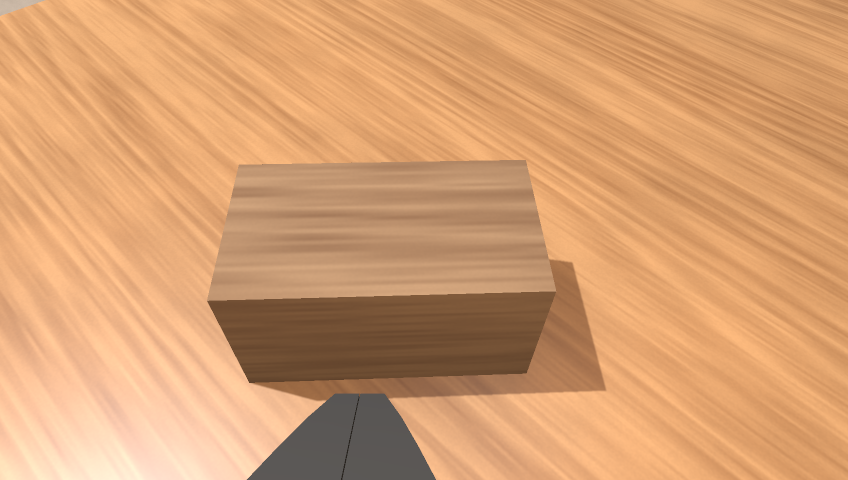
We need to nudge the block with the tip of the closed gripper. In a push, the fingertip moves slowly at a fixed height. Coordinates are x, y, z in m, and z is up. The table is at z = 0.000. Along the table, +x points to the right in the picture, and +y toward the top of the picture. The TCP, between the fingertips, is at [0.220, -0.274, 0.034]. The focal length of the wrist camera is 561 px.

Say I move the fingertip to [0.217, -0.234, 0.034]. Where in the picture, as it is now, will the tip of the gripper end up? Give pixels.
[360, 261]

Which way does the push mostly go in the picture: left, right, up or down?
up

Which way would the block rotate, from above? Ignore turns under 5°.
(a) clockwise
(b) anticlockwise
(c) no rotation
a

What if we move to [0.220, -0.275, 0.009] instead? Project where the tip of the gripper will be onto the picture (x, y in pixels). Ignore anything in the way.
[368, 465]

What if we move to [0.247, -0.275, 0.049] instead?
[508, 396]

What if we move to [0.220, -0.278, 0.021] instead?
[363, 465]
